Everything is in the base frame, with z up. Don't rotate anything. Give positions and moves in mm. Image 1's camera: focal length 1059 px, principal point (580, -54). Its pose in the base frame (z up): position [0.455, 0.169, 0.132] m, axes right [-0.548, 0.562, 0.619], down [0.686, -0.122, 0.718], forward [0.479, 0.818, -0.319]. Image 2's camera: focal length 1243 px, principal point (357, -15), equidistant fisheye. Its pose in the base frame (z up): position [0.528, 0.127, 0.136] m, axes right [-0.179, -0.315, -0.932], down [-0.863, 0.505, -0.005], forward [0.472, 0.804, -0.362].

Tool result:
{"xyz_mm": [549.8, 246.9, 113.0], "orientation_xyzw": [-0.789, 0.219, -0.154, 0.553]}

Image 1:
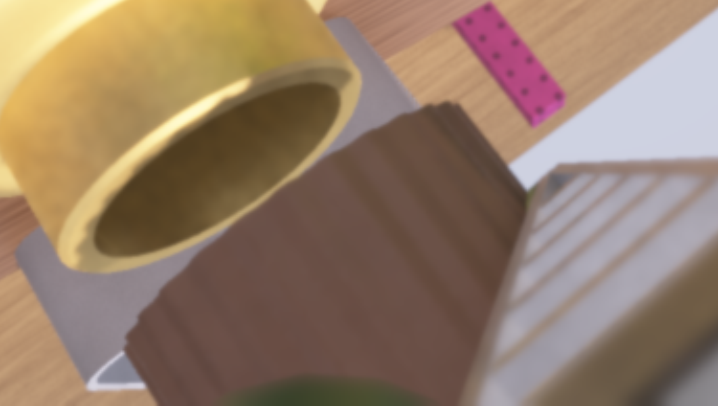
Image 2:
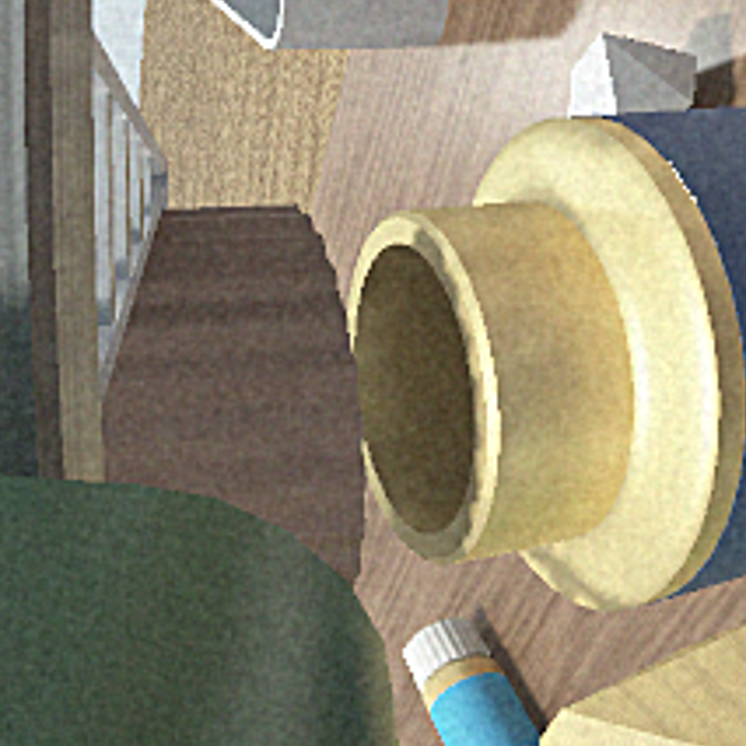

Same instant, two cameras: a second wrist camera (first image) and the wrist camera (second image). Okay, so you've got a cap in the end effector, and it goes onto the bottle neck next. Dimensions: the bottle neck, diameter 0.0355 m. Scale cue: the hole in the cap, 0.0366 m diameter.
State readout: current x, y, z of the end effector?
[549.8, 246.9, 113.0]
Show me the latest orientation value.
[-0.789, 0.219, -0.154, 0.553]
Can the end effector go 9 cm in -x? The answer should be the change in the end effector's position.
[-90.0, 0.0, 0.0]
